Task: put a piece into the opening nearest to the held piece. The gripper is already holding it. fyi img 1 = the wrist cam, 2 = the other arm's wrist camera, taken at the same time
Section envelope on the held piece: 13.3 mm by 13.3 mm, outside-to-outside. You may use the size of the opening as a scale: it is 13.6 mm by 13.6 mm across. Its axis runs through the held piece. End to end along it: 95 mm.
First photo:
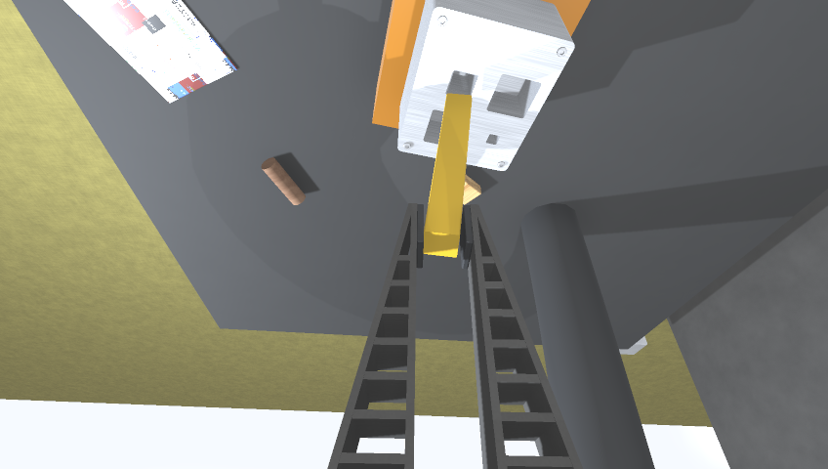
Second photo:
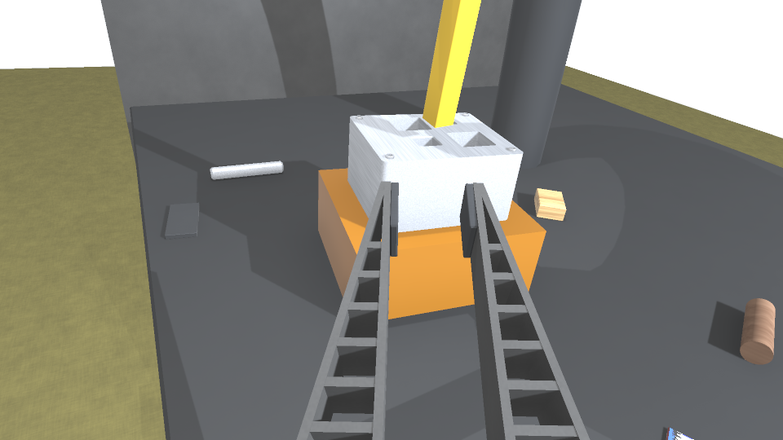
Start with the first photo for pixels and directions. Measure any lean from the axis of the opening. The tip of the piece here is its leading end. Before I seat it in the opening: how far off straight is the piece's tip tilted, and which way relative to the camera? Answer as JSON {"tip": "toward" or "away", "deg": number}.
{"tip": "away", "deg": 3}

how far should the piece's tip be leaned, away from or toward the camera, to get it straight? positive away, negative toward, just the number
-3°

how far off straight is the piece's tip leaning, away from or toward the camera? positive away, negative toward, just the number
+3°

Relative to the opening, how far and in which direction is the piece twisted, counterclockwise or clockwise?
It's twisted 13° counterclockwise.

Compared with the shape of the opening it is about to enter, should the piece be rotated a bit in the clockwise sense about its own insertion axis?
Yes

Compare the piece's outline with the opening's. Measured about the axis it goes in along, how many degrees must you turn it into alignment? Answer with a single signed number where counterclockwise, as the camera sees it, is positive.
-13 degrees

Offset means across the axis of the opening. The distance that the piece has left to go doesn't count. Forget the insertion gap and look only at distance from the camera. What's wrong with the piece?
Too far from the camera.

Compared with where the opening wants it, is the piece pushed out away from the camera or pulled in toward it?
Pushed out

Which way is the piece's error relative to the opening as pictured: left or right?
Left

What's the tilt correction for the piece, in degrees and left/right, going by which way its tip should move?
7° left

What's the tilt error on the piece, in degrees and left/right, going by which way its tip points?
7° right

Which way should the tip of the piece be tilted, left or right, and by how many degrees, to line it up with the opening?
Left, 7 degrees
